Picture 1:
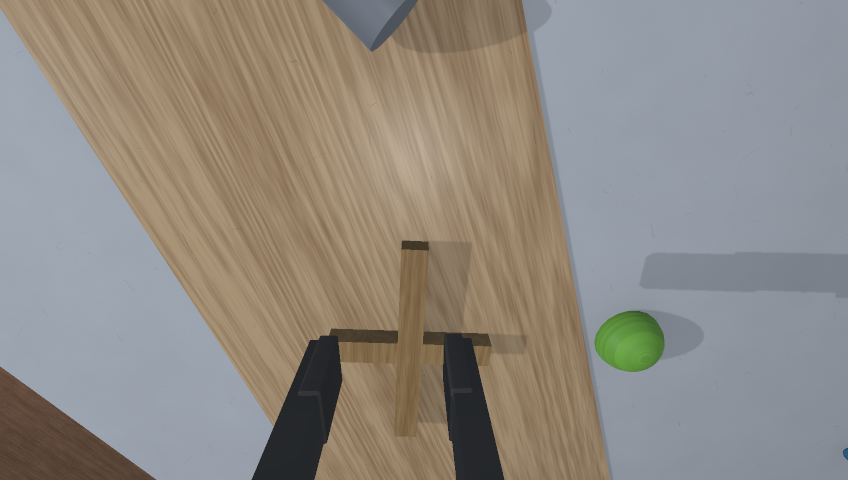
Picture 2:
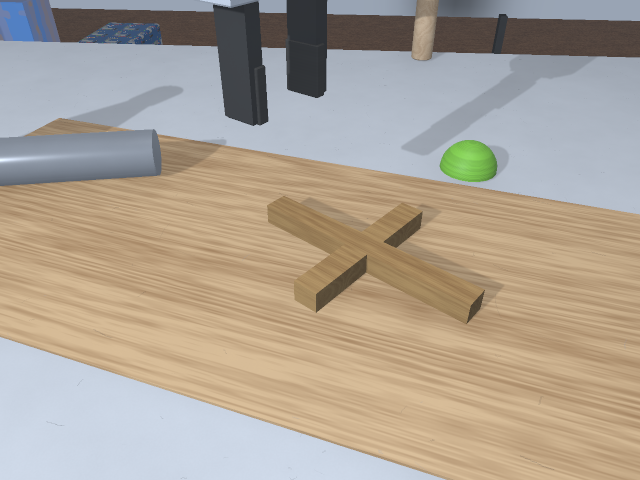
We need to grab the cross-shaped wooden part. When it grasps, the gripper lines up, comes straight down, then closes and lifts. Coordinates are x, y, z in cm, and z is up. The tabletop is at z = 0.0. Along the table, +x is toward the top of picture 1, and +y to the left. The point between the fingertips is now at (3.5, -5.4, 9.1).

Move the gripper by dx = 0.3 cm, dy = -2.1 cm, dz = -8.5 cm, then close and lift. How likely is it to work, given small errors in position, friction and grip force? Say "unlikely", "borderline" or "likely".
borderline

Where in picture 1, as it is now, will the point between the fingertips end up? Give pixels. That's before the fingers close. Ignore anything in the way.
(433, 262)

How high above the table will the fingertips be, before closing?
0.6 cm

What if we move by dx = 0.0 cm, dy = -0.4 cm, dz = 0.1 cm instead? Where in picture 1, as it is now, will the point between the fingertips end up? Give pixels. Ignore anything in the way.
(402, 359)

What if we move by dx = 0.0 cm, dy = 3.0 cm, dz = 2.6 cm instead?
(301, 409)

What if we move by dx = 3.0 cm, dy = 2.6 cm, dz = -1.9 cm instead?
(332, 272)

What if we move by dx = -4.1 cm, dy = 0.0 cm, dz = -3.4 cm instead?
(397, 376)
